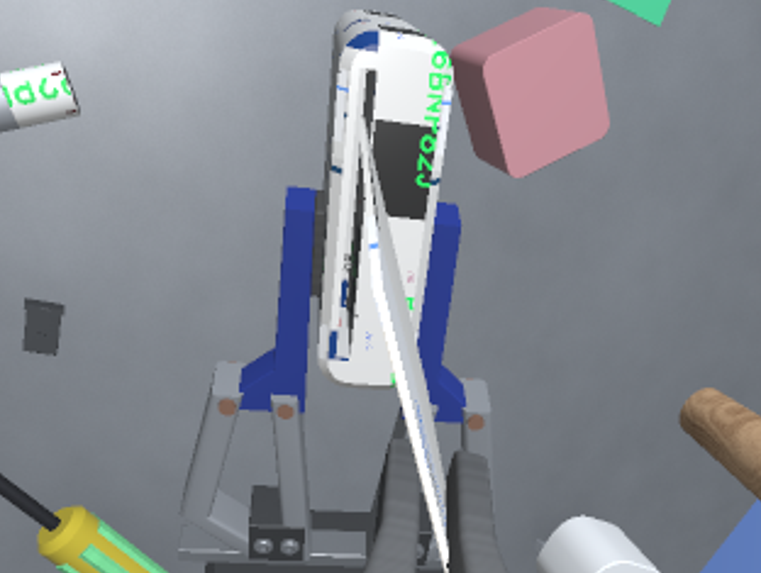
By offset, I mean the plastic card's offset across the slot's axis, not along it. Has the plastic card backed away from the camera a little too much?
Yes
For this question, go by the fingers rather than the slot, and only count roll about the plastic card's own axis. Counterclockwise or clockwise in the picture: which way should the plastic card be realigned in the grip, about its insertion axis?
clockwise
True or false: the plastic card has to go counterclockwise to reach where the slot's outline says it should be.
False.
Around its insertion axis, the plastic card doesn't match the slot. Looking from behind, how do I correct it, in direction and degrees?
Clockwise by 19.9°
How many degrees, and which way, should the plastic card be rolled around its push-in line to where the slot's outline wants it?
19.9° clockwise.
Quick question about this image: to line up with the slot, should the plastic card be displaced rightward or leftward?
It should be displaced leftward.
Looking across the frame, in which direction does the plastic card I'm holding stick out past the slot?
To the right.
